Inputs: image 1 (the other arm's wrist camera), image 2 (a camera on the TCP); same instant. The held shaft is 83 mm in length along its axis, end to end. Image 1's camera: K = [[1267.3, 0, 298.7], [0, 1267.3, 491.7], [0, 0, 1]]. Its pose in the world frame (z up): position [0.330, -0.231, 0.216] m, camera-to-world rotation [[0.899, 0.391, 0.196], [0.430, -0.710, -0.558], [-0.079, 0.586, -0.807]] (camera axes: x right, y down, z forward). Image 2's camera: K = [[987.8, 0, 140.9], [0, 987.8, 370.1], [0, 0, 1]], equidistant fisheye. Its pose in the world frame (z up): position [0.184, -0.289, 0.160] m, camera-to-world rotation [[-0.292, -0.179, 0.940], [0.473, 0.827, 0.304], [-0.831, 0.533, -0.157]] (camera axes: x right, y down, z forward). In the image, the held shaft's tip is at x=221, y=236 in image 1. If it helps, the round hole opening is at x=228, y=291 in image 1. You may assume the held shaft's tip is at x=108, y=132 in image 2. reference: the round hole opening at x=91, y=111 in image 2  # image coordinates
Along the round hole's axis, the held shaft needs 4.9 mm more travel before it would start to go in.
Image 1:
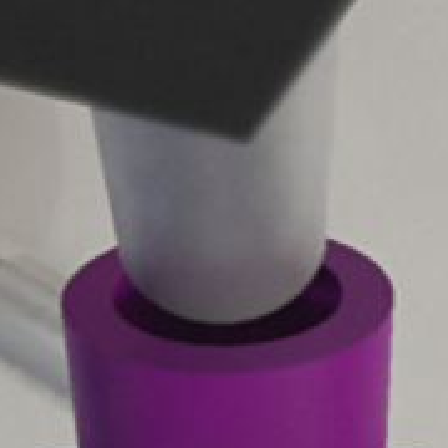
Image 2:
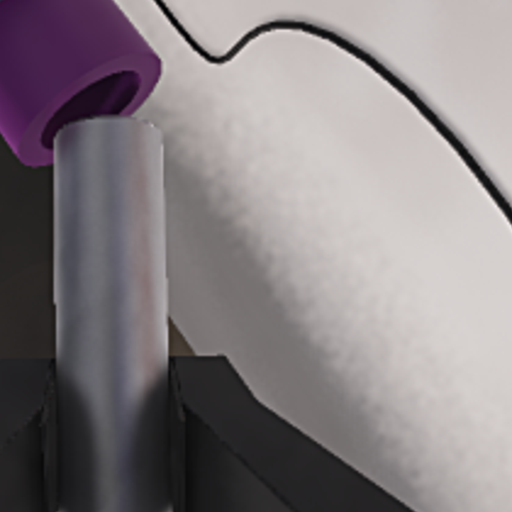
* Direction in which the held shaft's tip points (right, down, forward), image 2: [-0.02, -0.99, 0.13]
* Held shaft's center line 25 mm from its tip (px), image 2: x=110, y=285
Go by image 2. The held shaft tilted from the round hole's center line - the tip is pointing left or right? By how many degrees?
32.9° right
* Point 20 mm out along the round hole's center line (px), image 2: x=162, y=207
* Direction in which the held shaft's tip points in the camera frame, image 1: [-0.02, 0.37, 0.93]
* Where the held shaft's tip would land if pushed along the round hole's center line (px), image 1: x=223, y=291
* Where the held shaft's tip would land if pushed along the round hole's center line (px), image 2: x=91, y=109
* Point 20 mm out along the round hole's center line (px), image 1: x=219, y=48
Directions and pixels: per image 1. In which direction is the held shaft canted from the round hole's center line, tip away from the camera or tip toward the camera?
Away
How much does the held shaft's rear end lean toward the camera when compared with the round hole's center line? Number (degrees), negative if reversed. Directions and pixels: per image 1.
33.4
